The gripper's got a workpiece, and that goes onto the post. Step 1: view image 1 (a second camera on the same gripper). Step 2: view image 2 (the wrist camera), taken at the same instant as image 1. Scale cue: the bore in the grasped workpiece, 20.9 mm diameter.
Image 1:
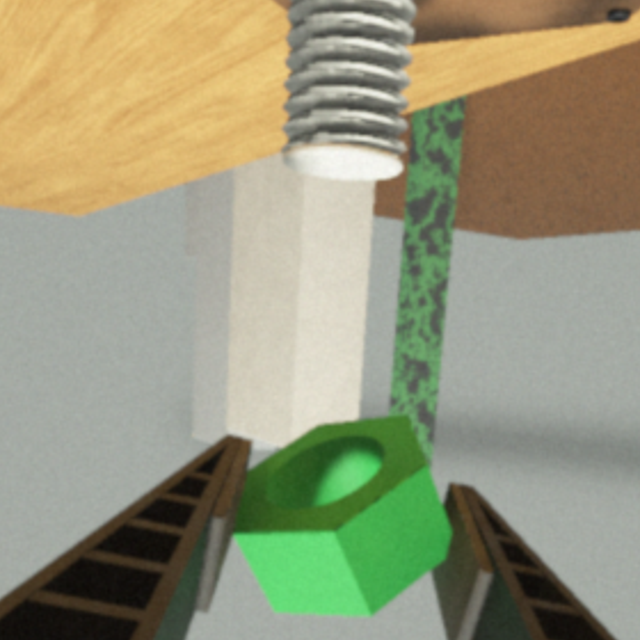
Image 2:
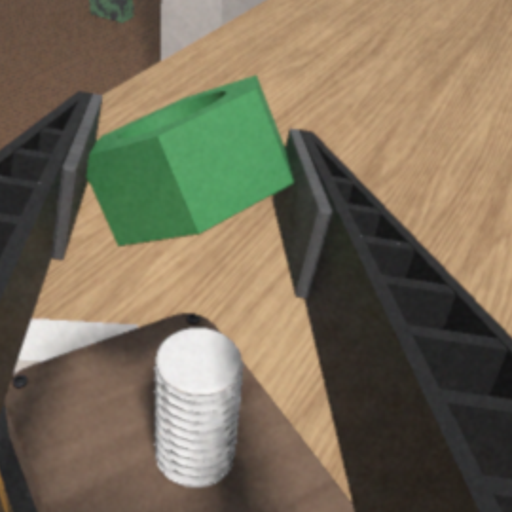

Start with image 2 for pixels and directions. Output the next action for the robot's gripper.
Swing the workpiece's rear end 25 deg right and 19 deg to the near side, pivoting on its leading end. Move the workpiece 7.2 mm to the far side. Then slide it straight on.
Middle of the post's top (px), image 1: (342, 168)
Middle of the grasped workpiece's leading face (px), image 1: (324, 470)
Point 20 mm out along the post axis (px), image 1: (334, 297)
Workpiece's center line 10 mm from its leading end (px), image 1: (345, 518)
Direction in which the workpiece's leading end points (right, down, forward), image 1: [-0.34, -0.79, -0.50]
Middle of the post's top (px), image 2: (199, 357)
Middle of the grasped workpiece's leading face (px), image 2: (207, 200)
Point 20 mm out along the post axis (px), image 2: (202, 289)
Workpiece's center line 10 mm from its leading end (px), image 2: (186, 150)
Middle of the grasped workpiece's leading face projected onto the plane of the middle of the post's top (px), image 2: (199, 383)
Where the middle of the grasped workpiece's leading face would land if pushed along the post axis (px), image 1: (343, 158)

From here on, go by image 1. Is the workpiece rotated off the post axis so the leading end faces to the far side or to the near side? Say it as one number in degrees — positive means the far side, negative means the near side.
-20

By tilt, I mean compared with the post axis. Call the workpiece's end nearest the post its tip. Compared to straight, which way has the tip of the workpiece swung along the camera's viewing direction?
Toward the camera
